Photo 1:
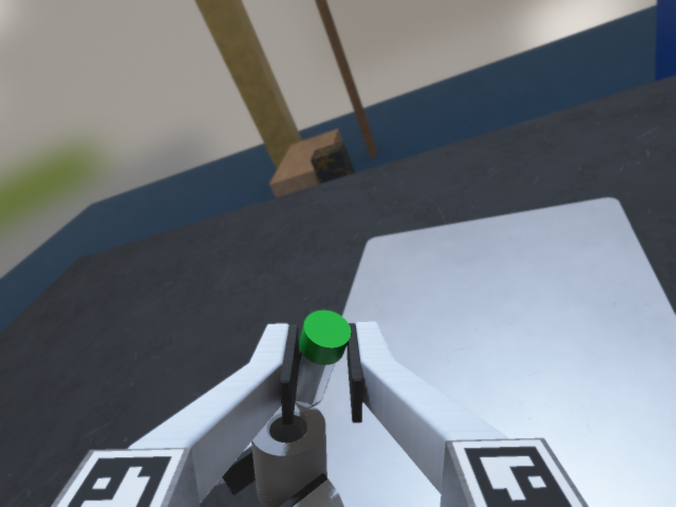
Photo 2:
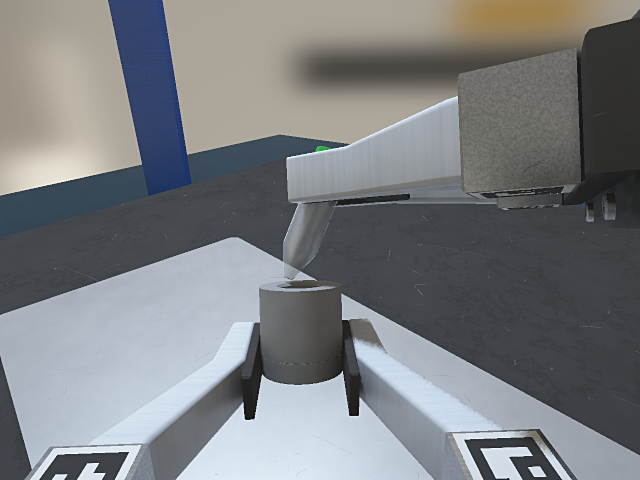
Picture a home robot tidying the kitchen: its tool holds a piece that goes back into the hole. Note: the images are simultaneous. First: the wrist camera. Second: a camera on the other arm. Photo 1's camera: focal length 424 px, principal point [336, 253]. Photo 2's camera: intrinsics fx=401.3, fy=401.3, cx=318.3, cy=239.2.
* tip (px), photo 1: [302, 407]
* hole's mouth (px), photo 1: [288, 426]
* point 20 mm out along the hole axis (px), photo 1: [284, 372]
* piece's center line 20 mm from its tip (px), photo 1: [313, 371]
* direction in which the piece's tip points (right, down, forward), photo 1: [-0.22, 0.76, 0.61]
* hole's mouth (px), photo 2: [300, 285]
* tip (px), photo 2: [288, 278]
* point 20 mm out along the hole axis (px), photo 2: [298, 214]
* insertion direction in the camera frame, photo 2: [0.02, 1.00, 0.02]
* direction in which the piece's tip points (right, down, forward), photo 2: [-0.37, 0.93, -0.03]
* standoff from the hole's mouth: 0.13 cm
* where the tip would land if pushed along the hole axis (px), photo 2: [288, 282]
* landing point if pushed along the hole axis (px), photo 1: [302, 410]
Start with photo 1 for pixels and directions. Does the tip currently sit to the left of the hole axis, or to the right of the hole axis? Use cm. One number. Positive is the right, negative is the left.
+0.46
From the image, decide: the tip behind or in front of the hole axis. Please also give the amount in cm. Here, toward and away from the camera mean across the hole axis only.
0.62 cm behind
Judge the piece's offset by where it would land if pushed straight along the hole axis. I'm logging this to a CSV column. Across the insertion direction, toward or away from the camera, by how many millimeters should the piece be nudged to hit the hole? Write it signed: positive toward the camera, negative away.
6.2
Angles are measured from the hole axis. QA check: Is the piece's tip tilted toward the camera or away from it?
The tip is tilted 20° away from the camera.
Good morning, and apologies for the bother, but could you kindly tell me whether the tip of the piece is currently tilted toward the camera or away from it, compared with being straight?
Away
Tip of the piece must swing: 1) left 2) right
2
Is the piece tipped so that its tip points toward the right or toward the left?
Its tip points toward the left.
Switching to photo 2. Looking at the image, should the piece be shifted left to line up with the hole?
No
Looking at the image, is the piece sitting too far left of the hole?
Yes
